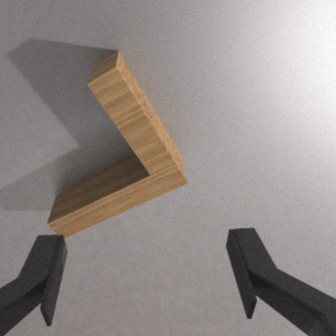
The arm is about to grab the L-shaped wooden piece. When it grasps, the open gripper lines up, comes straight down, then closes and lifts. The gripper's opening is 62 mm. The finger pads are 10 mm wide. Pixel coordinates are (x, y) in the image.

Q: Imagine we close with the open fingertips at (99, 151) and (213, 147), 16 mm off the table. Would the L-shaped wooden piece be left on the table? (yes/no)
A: no
